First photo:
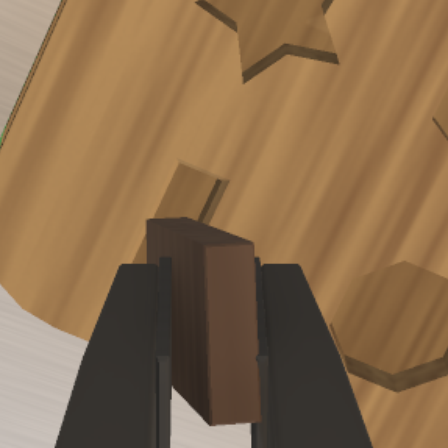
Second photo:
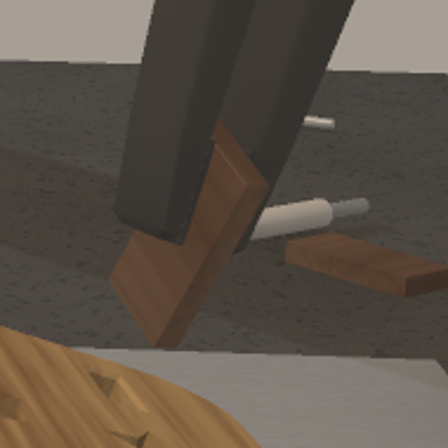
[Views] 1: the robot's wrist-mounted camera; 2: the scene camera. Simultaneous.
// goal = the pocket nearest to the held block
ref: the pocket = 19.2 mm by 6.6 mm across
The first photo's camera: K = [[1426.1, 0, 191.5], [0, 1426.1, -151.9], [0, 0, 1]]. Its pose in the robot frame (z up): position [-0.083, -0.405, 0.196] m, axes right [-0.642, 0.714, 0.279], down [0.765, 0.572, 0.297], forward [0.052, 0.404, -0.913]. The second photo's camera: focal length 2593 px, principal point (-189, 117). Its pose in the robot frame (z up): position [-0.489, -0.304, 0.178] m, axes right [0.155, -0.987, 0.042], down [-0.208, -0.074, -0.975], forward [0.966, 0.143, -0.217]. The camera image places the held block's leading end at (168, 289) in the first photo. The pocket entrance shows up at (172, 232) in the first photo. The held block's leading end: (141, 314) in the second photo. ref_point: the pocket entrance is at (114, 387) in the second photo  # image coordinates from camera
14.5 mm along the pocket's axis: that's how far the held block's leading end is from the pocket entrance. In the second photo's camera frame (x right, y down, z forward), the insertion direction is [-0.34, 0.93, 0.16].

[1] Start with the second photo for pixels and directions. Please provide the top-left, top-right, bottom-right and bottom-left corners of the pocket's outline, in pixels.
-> (85, 366), (117, 376), (144, 409), (111, 399)
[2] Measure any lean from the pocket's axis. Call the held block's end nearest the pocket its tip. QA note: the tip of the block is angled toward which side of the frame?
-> Left
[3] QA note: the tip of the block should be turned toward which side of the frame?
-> Right
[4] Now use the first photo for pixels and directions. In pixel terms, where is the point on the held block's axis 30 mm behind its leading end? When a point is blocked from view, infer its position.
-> (214, 321)
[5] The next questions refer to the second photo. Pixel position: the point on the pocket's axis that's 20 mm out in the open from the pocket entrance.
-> (153, 288)
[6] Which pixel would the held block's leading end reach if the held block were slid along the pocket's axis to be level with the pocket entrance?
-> (113, 385)
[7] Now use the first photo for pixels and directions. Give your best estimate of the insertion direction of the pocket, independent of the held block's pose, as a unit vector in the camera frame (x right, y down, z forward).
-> [0.00, -0.18, 0.98]
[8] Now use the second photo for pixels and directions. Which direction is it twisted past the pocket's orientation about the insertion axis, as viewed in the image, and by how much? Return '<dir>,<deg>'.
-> counterclockwise,24
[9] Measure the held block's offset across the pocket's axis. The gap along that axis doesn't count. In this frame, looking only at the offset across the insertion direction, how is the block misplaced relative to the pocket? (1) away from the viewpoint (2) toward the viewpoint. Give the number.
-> 1
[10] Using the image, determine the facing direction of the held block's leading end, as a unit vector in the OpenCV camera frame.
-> [-0.34, 0.77, 0.54]
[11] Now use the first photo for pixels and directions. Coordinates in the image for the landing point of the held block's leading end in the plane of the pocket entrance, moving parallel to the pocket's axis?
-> (169, 238)
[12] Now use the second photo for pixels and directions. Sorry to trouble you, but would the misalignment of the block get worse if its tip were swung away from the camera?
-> Yes
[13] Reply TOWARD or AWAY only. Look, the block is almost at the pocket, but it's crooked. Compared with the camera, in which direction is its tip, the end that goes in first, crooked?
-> AWAY
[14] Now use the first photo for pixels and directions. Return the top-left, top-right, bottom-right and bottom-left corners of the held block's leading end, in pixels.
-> (145, 218), (186, 216), (191, 360), (149, 363)
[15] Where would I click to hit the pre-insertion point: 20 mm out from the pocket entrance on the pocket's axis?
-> (170, 303)
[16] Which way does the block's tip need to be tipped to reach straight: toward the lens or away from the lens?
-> Toward the lens, by 21°.
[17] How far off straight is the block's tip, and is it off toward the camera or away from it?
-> 21°, away from the camera
